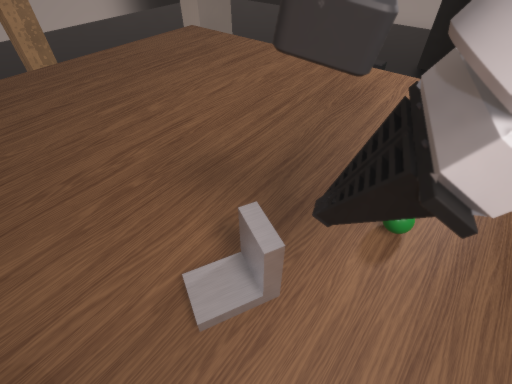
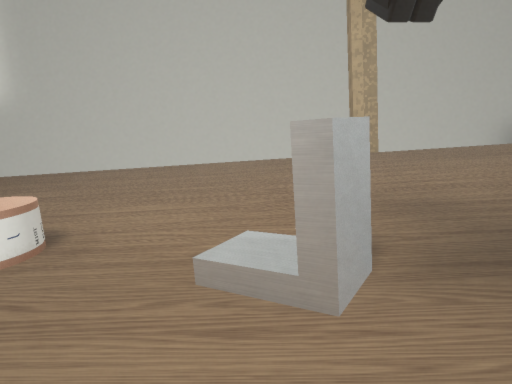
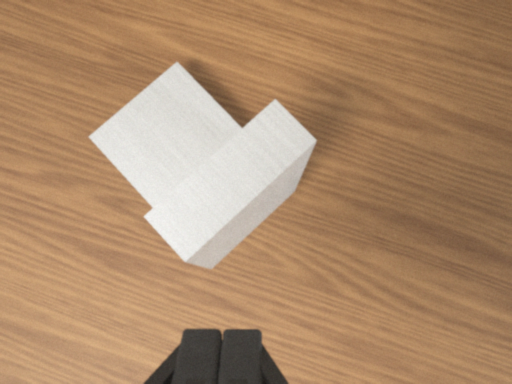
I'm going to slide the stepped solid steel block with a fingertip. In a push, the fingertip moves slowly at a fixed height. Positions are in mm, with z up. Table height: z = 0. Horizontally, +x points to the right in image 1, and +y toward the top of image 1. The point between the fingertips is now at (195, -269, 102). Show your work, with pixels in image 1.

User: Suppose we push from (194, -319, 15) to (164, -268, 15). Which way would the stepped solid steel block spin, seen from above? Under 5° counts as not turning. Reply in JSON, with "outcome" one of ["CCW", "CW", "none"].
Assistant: Center of mass: (244, 267)
Path: (313, 343) to (269, 280)
Looking along the push, its line passes 16 mm right of the center of mass.
Pushing on the right turns it counterclockwise.
Answer: {"outcome": "CCW"}
